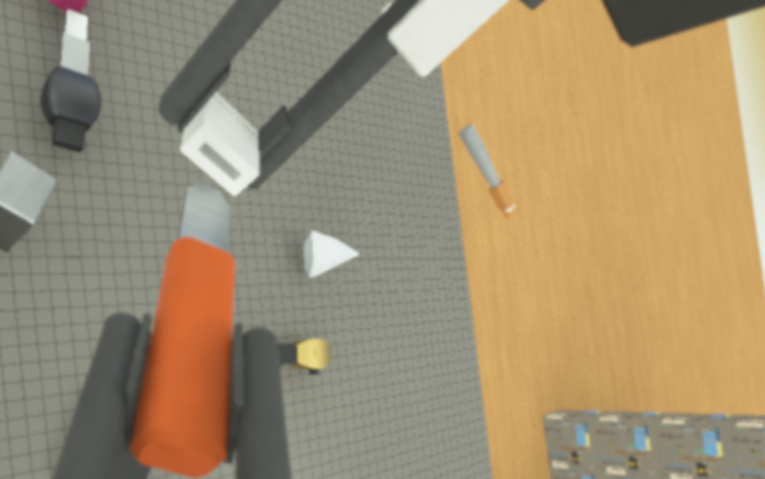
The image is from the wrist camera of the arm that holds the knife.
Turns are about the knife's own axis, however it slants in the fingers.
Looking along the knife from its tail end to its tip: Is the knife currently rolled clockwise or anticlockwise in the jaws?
clockwise
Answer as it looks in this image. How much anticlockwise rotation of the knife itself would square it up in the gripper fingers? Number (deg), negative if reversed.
19
